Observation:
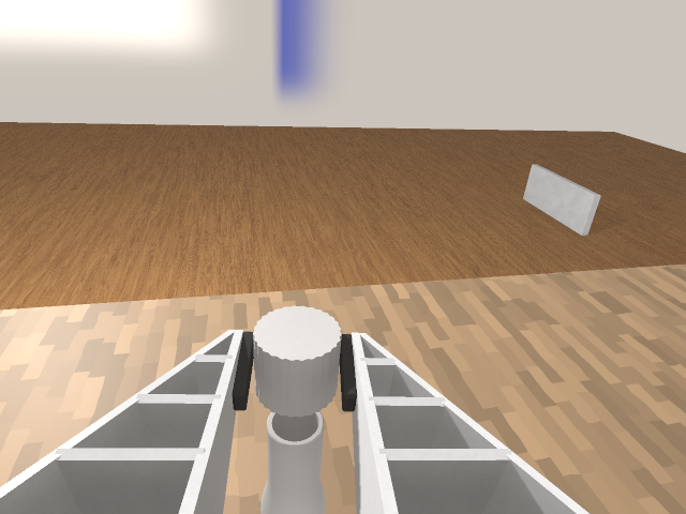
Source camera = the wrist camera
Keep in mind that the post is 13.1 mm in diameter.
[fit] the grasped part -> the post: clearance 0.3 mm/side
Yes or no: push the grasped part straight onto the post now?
Yes. It's lined up and straight, so guide it straight on.
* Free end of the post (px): (295, 421)
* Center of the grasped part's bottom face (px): (296, 384)
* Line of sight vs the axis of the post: 42 deg
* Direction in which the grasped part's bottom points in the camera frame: [-0.06, 0.89, 0.45]
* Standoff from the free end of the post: 11.0 mm
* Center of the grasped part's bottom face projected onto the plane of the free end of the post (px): (295, 420)
